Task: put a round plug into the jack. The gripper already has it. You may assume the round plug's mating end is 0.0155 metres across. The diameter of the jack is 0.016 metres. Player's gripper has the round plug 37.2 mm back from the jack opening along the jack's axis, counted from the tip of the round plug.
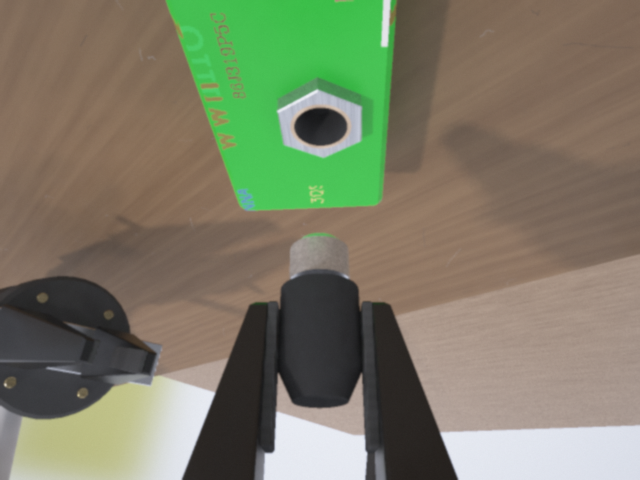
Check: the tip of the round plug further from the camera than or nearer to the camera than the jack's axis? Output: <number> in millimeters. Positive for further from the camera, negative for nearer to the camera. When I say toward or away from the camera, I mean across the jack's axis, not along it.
5.3

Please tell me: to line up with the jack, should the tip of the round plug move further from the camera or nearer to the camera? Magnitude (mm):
nearer, 5.3 mm

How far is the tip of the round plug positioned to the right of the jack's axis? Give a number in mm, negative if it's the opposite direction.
-0.5

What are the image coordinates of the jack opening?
(320, 127)

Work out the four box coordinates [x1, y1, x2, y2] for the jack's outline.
[293, 107, 347, 145]

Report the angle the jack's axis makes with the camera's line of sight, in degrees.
45°

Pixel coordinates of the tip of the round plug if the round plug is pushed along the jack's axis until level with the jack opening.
(319, 139)
